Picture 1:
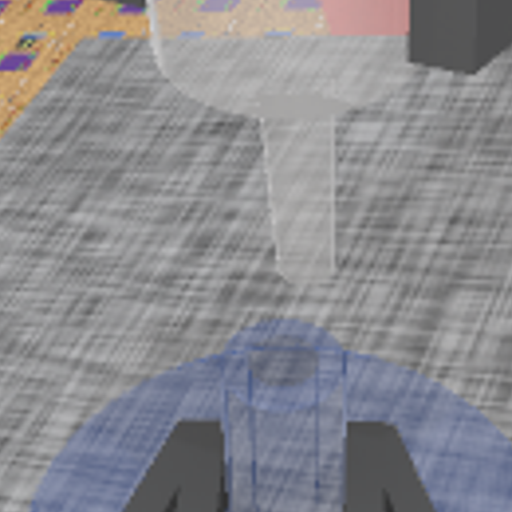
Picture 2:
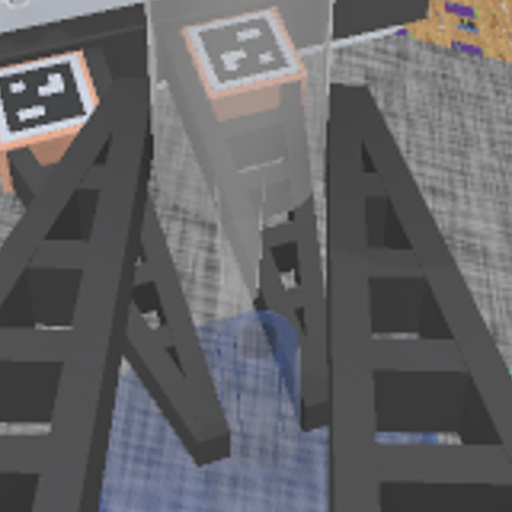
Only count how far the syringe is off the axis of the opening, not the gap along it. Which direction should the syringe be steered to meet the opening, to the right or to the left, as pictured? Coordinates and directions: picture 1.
It should be steered to the left.
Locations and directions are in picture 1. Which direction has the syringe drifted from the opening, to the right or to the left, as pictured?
It has drifted to the right.
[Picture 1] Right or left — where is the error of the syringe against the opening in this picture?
Right
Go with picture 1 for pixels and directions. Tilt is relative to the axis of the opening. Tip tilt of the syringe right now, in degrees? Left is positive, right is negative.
-2°
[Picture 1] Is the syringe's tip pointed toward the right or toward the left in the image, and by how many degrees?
Toward the right, 2°
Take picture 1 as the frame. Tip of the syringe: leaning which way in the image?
Right
